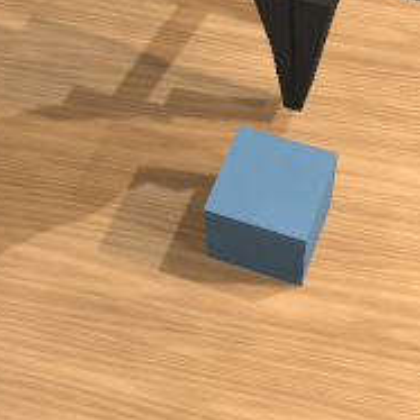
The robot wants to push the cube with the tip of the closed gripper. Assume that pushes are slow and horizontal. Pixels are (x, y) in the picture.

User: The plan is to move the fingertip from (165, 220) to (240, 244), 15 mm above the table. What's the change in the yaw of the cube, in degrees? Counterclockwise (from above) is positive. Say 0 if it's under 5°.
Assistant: 19
